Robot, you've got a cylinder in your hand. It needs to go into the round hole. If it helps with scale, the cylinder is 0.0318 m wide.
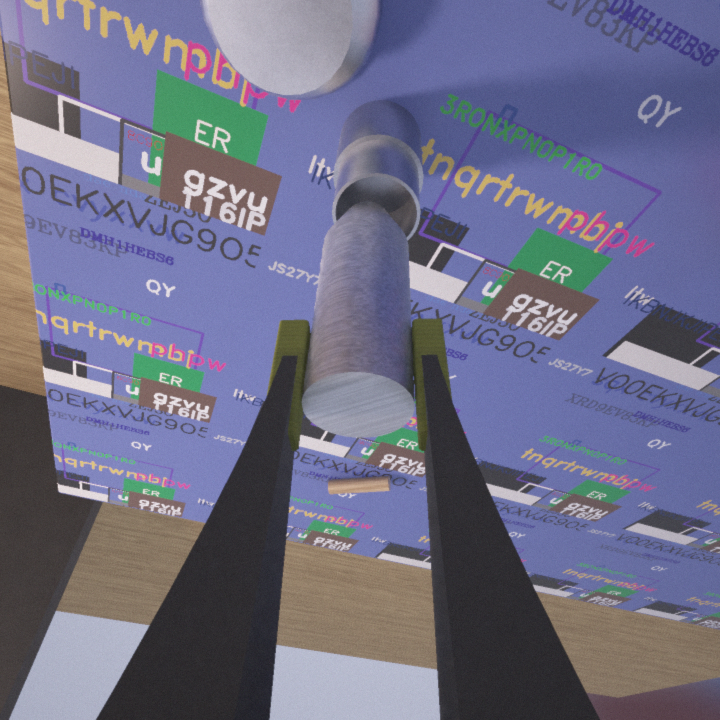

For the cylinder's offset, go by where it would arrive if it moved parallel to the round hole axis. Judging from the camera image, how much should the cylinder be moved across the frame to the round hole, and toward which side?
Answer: 3.3 mm toward the right
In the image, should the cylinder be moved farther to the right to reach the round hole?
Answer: Yes
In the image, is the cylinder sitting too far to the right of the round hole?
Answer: No
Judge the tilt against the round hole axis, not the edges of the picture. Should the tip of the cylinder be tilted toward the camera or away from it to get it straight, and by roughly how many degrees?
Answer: Away from the camera, 2°
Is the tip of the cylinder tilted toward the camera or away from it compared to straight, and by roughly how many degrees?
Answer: Toward the camera, 2°
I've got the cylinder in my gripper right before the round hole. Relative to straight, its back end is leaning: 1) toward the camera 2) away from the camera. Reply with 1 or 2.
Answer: 2
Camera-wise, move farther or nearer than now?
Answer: Nearer
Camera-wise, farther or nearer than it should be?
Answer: Farther
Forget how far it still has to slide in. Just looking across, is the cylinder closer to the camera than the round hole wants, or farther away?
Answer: farther away
